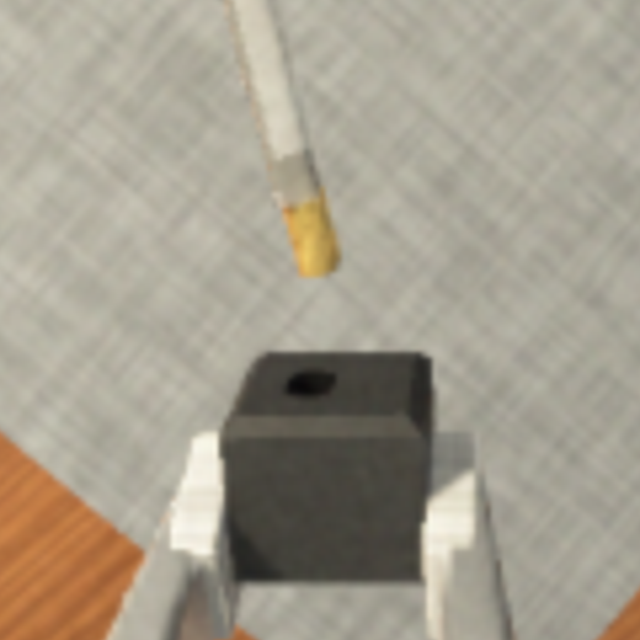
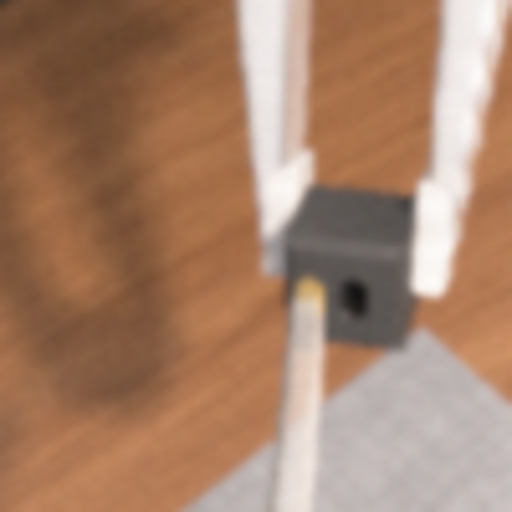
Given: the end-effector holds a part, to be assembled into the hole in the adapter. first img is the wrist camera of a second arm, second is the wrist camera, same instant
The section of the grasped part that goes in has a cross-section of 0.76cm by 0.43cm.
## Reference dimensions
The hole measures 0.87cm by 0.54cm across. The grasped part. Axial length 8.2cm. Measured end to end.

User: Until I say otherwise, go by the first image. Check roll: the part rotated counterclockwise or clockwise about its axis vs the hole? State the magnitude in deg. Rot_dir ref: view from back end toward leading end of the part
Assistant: Can't tell exactly from this view: probably between 20.0 degrees clockwise and 15.0 degrees counterclockwise. I'd look again from closer, or from another side.
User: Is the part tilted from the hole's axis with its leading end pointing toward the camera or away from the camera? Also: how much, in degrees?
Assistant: 2.7 degrees away
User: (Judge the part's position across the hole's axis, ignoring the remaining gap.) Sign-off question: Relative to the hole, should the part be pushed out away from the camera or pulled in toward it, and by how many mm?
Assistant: Out away from the camera, 12.9 mm
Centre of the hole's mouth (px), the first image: (310, 383)
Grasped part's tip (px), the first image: (321, 264)
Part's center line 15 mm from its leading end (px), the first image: (285, 129)
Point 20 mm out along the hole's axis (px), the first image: (300, 218)
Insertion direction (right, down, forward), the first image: [0.01, 0.92, 0.40]
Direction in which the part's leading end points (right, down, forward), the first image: [0.20, 0.87, 0.46]
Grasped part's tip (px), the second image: (310, 298)
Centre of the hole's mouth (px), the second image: (354, 299)
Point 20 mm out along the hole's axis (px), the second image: (330, 365)
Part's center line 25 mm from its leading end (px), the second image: (301, 382)
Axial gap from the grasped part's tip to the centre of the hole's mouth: 18.4 mm
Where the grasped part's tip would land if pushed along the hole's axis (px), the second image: (334, 240)
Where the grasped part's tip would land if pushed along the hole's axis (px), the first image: (331, 425)
